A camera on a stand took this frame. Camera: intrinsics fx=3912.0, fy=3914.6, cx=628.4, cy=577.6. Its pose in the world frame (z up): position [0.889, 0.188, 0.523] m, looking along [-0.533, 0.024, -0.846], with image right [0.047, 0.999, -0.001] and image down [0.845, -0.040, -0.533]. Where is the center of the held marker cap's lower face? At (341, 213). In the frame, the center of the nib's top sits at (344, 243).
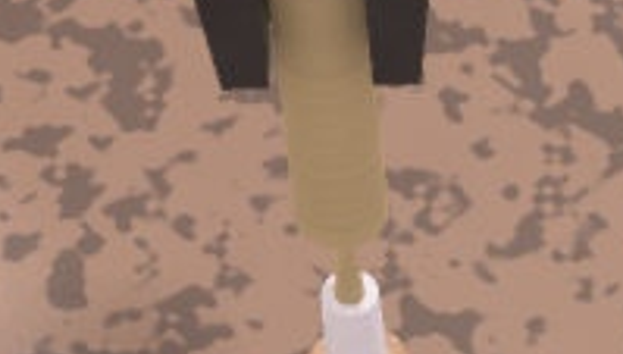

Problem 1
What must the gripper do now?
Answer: It's lined up and straight, so guide it straight on.
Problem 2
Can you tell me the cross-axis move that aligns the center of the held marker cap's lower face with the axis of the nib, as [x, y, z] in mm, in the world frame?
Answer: [0.0, 0.0, 0.0]
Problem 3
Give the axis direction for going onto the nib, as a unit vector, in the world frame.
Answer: [0.00, 0.00, -1.00]
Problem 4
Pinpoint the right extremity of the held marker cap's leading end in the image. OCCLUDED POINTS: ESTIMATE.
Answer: (388, 209)
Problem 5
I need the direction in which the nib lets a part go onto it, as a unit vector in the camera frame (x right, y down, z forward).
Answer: [0.00, 0.53, 0.85]
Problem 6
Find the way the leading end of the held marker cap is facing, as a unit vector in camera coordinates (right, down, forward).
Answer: [0.00, 0.53, 0.85]
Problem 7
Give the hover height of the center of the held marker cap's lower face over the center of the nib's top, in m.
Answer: 0.0065 m
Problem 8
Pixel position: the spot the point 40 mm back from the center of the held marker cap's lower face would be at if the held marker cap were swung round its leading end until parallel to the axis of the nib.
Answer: (321, 14)
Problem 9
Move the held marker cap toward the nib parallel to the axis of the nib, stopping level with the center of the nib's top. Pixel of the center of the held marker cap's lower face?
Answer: (344, 243)
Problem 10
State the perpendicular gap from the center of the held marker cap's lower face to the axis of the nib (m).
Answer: 0.0000 m
